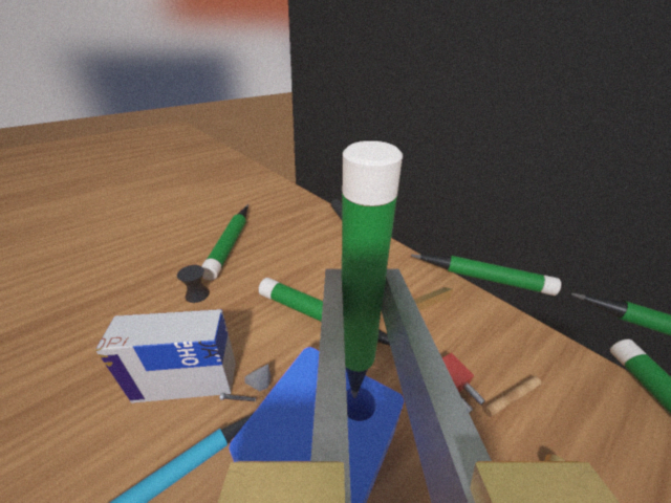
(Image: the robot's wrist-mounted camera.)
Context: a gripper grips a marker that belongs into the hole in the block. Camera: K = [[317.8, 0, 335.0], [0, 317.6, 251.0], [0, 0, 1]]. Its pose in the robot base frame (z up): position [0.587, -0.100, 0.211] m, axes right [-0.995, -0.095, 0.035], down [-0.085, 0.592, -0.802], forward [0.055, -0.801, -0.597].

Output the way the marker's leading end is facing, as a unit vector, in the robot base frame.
[-0.03, -0.03, -1.00]
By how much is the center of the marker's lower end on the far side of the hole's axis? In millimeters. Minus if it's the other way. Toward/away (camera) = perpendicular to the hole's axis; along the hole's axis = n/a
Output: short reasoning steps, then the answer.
Leading end at (354, 396), hole at (358, 403)
Gap along the axis ≈ 2.4 mm
Pushed straight in, it lands at (354, 398)
Its miss has a component of 3.4 px away from the camera
Scale that way ≈ 1.73 px/mm
Offset = 3.4 / 1.73 = 2.0 mm
Answer: 2.0
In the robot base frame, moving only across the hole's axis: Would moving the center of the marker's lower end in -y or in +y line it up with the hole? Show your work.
Move right ≈ 2.6 mm, along [-1.00, 0.09, 0.00]
Move away from the camera ≈ -2.0 mm, along [-0.09, -1.00, 0.00]
y: 2.6 × 0.09 + -2.0 × -1.0 = 2.2 mm
Answer: +y
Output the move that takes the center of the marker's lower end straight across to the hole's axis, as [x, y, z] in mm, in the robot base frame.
[-2.4, 2.2, 0.0]
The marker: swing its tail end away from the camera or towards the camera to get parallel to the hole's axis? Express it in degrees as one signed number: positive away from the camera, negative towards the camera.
2
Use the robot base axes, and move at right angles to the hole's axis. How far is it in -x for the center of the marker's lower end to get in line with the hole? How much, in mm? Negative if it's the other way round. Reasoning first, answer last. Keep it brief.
Move right ≈ 2.6 mm, along [-1.00, 0.09, 0.00]
Move away from the camera ≈ -2.0 mm, along [-0.09, -1.00, 0.00]
x: 2.6 × -1.0 + -2.0 × -0.09 = -2.4 mm
Answer: 2.4
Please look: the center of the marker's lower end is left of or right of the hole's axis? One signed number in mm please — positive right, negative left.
-2.6
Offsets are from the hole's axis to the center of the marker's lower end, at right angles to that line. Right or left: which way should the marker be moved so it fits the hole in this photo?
right
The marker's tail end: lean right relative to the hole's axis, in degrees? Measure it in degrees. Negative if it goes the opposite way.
-2
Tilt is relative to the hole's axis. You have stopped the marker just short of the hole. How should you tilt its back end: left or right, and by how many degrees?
Right, 2°
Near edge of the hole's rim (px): (355, 420)
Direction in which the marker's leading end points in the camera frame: [0.00, 0.78, 0.62]
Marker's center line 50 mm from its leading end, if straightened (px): (362, 339)
